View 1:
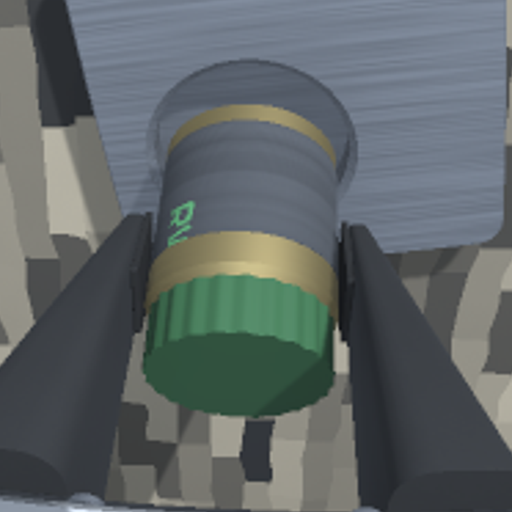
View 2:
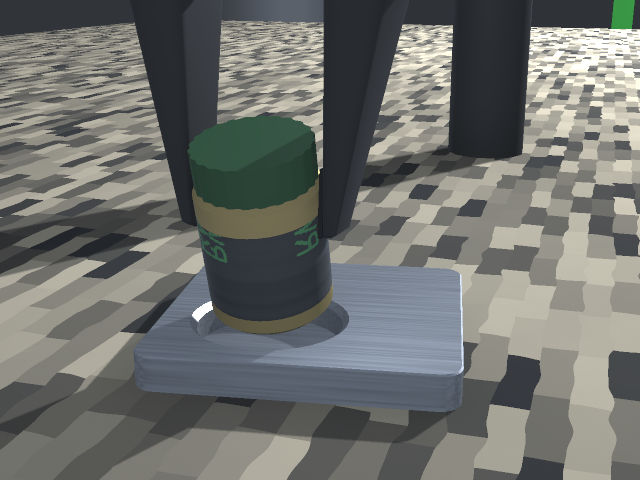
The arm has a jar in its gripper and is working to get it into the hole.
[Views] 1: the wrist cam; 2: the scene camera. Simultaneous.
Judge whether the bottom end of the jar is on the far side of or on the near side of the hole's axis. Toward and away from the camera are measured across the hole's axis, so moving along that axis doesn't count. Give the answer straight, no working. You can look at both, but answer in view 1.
near side
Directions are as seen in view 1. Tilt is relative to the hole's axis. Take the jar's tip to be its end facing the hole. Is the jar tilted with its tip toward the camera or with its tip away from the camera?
It's tilted 16° with its tip toward the camera.
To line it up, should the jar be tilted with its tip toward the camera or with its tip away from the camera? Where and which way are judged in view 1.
Tilt it 16° with its tip away from the camera.
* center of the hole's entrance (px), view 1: [251, 155]
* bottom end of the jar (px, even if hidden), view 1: [251, 157]
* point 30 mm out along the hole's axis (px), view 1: [245, 233]
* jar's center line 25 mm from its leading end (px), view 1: [246, 246]
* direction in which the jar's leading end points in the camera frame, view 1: [0.00, -0.73, 0.68]
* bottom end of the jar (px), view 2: [273, 301]
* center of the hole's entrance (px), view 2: [269, 317]
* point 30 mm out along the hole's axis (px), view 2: [268, 227]
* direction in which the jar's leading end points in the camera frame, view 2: [0.08, 0.85, 0.52]
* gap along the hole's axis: 5 mm
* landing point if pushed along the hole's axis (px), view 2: [273, 315]
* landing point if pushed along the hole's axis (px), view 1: [252, 146]
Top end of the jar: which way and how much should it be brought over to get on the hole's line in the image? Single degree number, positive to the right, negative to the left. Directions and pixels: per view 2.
6°
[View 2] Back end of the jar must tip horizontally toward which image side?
Right
